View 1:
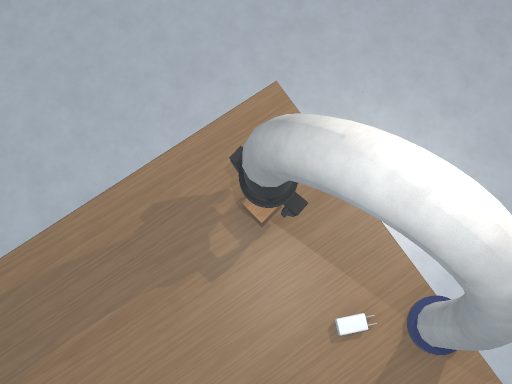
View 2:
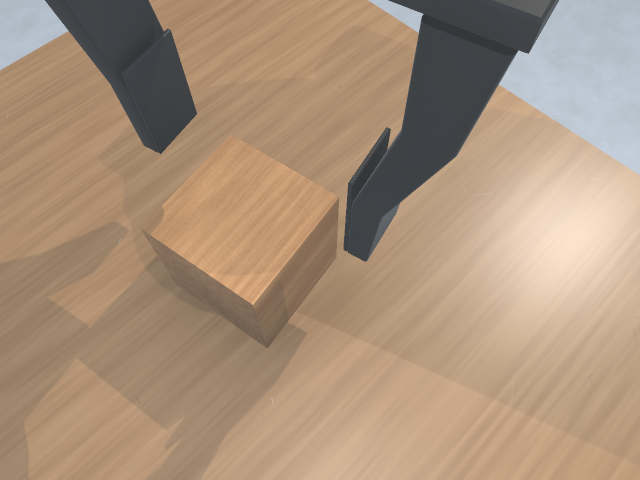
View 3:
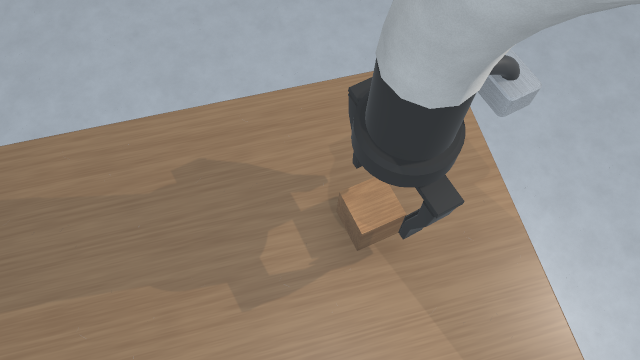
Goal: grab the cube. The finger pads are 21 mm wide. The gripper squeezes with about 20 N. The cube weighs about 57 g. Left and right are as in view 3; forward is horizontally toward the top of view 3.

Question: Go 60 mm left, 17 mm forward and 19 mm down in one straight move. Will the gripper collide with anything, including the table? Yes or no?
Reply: Yes
